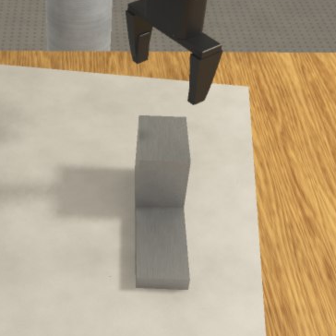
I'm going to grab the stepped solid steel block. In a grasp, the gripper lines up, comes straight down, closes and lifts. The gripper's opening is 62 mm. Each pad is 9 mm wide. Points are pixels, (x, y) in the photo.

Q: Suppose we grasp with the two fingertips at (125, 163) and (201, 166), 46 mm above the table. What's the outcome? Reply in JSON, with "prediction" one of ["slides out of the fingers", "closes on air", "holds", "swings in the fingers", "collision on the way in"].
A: {"prediction": "holds"}
